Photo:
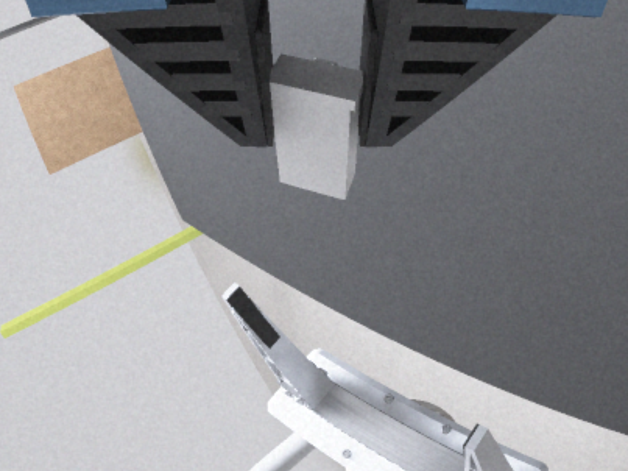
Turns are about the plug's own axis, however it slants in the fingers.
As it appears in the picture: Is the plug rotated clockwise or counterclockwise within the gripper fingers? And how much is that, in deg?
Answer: Clockwise, 19.3 deg

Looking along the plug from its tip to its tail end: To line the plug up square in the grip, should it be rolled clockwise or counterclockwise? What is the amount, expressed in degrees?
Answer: Clockwise, 19.3 deg

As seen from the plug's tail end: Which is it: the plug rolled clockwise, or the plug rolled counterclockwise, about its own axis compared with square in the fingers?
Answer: Clockwise
